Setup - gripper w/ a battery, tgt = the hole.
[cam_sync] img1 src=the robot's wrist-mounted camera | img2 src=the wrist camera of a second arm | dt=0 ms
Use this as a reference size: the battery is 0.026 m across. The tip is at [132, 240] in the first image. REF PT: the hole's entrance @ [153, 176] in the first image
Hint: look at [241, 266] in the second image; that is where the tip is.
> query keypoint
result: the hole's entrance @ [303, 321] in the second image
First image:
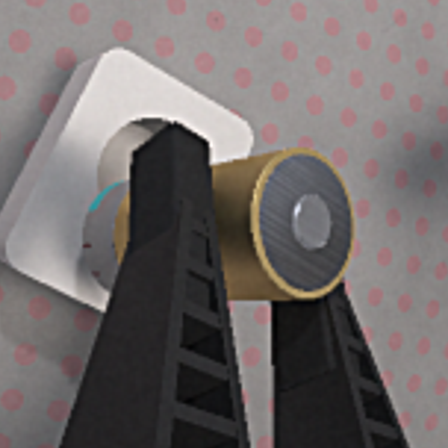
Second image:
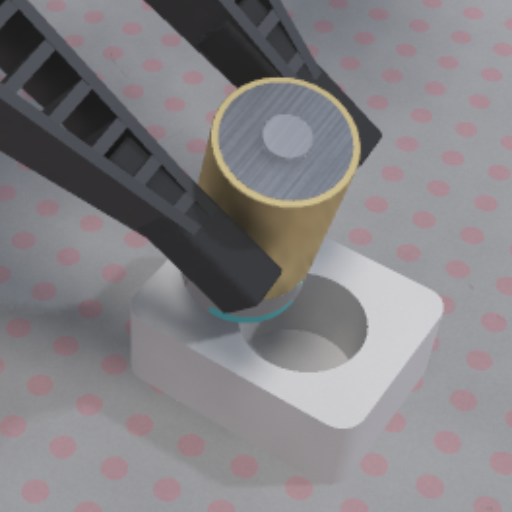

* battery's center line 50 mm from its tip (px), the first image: [308, 222]
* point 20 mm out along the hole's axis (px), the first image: [190, 176]
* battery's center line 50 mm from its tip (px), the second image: [286, 140]
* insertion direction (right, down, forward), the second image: [0.00, 0.62, 0.78]
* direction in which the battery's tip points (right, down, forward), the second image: [-0.07, 0.38, 0.92]
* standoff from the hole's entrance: 6.4 mm
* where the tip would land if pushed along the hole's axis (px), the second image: [239, 286]
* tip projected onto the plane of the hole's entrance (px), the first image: [122, 237]
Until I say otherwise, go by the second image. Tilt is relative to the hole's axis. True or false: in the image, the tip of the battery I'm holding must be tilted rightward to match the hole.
True
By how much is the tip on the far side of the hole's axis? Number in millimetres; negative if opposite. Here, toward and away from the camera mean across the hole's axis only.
7.2
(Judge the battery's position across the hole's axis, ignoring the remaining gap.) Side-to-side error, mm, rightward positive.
-14.0 mm
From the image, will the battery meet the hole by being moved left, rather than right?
No
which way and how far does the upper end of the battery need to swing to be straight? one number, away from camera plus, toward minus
+15.4°
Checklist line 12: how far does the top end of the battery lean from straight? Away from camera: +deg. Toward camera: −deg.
-15.4°
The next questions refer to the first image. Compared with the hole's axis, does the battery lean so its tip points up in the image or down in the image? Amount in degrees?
down, 8.3°
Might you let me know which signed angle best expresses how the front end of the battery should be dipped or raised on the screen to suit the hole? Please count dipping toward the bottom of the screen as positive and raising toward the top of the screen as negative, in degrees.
-8.3°
